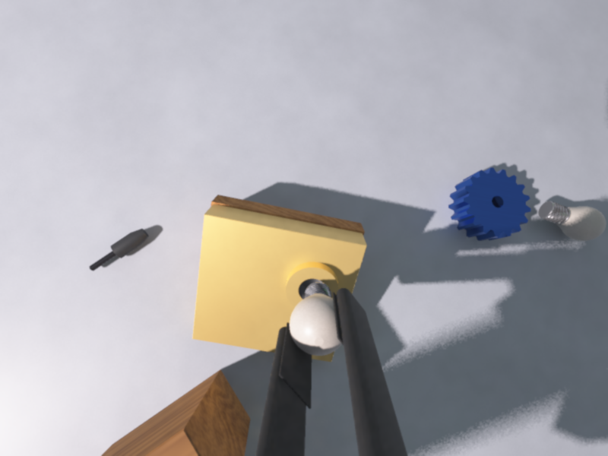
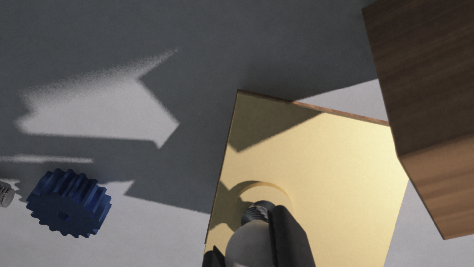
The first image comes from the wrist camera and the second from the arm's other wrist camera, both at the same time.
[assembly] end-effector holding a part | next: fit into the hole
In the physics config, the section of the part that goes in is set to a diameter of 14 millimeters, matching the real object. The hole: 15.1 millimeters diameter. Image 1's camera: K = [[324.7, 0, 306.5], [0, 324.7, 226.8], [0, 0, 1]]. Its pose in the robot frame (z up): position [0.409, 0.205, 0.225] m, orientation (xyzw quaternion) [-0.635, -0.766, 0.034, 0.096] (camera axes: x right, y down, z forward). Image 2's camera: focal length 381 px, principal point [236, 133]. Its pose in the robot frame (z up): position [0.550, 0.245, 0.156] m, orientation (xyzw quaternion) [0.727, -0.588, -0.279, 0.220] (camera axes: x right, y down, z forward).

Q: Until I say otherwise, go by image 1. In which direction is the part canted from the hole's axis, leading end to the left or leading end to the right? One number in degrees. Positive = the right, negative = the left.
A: 1
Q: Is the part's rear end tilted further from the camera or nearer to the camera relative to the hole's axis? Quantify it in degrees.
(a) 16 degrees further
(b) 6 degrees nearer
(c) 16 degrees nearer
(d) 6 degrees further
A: b
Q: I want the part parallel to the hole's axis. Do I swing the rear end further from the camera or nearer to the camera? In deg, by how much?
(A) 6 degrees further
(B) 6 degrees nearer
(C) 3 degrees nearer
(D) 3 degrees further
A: A
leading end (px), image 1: [318, 293]
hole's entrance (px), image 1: [312, 290]
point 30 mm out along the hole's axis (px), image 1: [312, 327]
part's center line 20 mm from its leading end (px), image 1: [318, 312]
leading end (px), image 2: [256, 218]
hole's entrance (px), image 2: [263, 216]
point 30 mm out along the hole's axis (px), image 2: [265, 244]
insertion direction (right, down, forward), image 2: [0.04, -0.15, 0.99]
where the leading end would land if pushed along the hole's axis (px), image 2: [256, 216]
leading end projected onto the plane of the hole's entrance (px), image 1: [317, 290]
